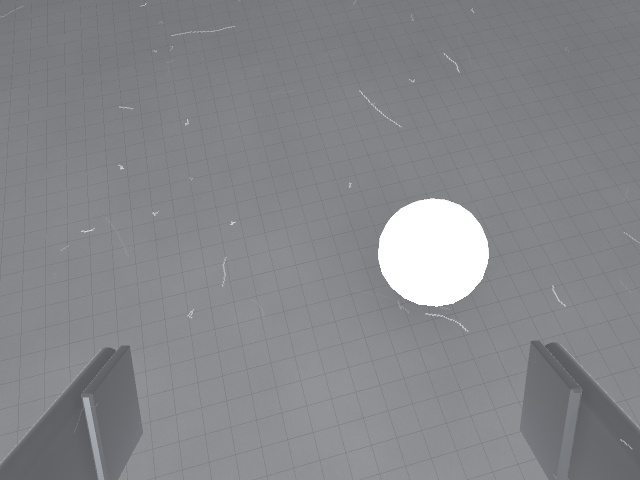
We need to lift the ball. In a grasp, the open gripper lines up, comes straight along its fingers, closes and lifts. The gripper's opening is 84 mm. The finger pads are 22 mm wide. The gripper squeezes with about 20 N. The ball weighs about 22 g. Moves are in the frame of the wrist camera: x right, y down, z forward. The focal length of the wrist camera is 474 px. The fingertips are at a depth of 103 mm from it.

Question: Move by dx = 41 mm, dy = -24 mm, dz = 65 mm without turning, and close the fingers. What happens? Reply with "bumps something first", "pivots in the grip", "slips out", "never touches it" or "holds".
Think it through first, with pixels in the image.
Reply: Open fingertips: (322, 265) and (560, 262)
Their height above the table: 32 mm
Way in: clear.
The fingers overlap it by 5 mm from their tips.
They meet a corner or a slope.
That's too steep for friction to hold.
Answer: slips out

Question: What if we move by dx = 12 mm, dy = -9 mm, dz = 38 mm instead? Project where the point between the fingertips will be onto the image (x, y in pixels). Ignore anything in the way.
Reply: (367, 317)

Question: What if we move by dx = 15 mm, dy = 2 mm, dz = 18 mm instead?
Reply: (388, 372)

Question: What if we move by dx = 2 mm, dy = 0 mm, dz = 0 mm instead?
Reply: (338, 387)

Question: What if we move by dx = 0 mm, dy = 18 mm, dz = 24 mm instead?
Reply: (327, 428)

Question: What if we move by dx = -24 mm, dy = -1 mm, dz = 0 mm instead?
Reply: (219, 384)

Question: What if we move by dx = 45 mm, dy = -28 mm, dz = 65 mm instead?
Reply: (452, 252)
